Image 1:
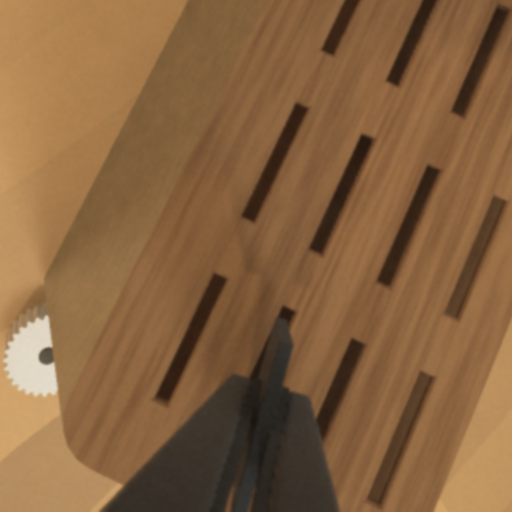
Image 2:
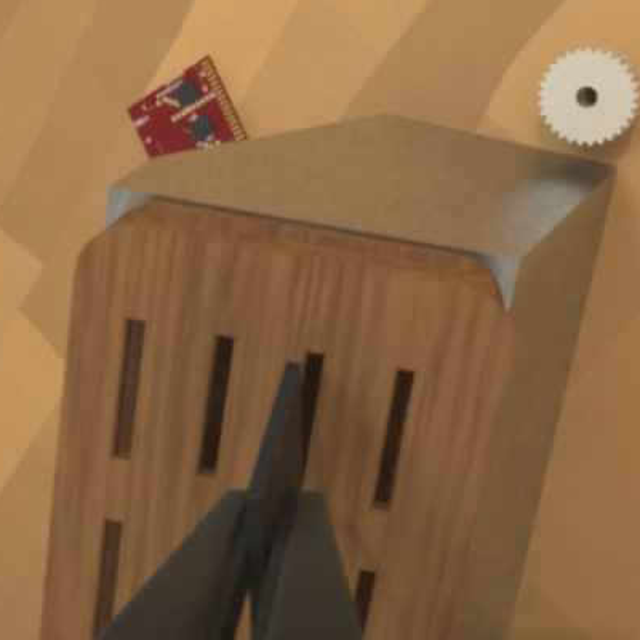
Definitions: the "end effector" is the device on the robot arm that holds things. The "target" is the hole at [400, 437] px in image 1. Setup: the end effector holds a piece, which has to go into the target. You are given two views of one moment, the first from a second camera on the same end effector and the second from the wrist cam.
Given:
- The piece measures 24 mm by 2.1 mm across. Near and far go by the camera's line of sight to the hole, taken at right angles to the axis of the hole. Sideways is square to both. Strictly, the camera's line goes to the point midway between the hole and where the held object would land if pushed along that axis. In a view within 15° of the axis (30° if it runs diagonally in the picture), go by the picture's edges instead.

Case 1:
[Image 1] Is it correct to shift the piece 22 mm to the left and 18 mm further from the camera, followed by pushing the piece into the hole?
No. That move goes the wrong way. Swing the piece's back end 2° further from the camera, pivoting on its leading end. Twist it 9° clockwise, as seen from its back end. Move the piece 22 mm to the right and 18 mm further from the camera. Then guide it straight in.
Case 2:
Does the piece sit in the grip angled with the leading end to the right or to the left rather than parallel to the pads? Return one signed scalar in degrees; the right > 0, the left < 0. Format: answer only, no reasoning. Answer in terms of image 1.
-3
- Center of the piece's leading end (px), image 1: (262, 385)
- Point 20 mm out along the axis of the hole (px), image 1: (423, 477)
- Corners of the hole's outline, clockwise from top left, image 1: (420, 370), (434, 377), (380, 506), (366, 499)
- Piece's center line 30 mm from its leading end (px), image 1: (261, 429)
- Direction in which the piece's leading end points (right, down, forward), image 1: [-0.08, 0.19, 0.98]
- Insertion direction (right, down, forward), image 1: [-0.06, 0.15, 0.99]
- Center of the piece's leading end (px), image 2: (295, 432)
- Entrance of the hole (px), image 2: (128, 392)
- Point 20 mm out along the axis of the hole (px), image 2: (80, 461)
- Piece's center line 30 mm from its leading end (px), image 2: (260, 574)
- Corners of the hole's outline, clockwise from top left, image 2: (127, 319), (145, 323), (129, 462), (112, 459)
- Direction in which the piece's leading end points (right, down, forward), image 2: [0.09, -0.24, 0.97]
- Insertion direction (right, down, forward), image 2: [0.09, -0.20, 0.98]
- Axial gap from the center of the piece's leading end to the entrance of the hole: 4 mm
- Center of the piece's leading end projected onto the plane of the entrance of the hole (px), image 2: (299, 417)
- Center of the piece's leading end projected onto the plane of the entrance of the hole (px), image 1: (262, 379)
